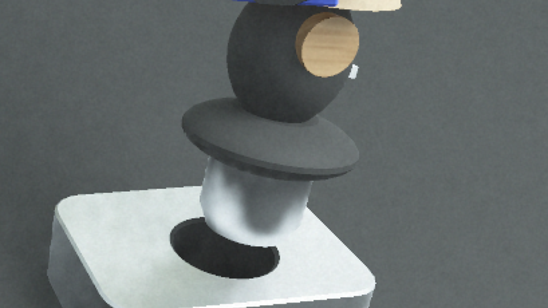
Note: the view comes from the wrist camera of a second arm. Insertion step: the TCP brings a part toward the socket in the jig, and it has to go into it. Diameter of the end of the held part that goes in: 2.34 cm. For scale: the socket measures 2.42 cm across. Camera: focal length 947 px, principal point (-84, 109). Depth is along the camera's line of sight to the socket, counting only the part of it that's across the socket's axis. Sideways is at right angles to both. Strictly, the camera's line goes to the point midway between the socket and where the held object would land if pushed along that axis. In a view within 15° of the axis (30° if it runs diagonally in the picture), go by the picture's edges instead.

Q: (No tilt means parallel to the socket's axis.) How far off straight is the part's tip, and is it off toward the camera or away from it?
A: 9°, toward the camera
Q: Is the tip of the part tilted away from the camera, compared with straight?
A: No
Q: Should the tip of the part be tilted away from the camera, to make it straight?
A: Yes
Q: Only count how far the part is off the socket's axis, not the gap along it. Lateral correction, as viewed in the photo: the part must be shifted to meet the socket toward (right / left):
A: Left
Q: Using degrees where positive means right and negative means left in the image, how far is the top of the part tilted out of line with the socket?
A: 2°
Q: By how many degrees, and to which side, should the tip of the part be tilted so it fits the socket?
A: 2° to the right
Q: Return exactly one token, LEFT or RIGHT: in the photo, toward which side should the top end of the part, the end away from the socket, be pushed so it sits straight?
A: LEFT
